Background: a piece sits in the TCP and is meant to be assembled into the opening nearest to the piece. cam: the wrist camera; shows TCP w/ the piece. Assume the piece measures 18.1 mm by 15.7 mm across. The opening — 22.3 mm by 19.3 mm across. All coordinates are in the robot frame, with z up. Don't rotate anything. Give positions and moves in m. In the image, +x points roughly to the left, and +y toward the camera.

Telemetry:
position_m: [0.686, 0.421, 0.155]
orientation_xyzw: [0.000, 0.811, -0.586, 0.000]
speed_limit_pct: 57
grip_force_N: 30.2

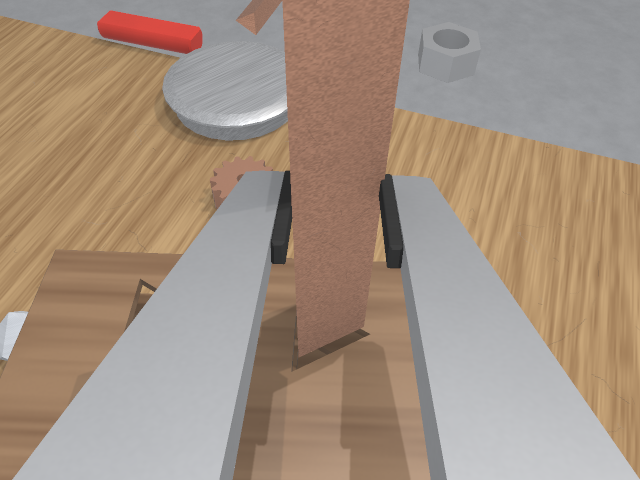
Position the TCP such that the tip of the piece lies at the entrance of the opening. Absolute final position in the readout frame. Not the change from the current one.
[0.686, 0.421, 0.151]
